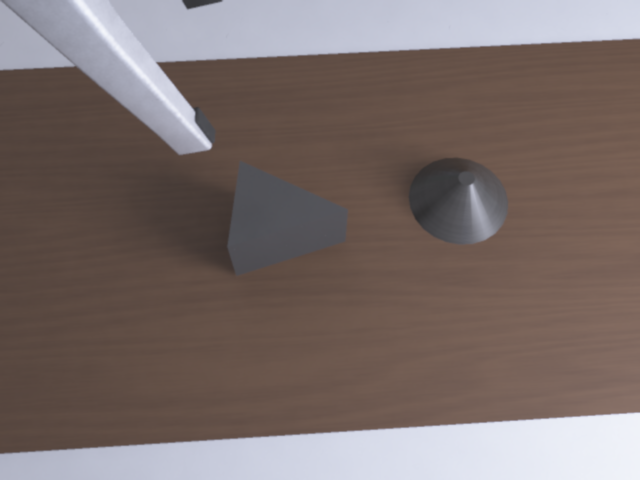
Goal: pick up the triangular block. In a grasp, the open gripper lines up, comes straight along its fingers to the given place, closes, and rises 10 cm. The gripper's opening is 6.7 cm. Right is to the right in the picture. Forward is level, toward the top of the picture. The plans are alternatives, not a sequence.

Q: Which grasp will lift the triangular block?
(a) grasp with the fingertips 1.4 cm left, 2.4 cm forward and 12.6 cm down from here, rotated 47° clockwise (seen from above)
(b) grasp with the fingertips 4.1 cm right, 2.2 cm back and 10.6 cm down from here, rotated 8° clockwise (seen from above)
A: (b)

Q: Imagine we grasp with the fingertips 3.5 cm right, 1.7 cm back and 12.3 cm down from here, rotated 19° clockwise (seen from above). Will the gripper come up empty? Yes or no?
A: No

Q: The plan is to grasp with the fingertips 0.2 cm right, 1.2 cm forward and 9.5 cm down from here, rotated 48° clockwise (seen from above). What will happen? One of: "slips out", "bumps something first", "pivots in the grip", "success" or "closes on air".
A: closes on air

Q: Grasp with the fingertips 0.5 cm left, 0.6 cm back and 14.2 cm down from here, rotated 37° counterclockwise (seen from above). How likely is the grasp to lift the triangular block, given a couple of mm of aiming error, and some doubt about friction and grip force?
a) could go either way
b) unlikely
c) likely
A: a
